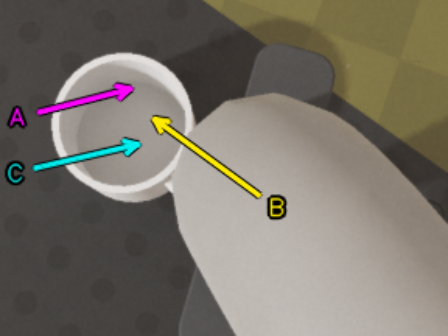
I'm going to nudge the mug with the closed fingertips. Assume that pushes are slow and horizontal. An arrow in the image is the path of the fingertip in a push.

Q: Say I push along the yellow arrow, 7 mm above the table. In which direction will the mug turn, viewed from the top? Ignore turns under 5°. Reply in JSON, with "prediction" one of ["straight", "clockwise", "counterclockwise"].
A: {"prediction": "counterclockwise"}
